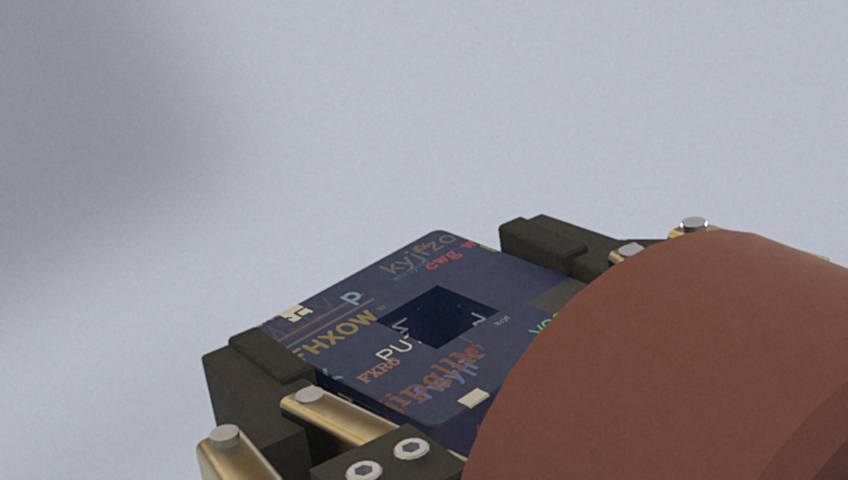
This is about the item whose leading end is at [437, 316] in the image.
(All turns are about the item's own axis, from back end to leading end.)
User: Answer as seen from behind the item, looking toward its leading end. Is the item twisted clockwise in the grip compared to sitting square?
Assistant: Yes
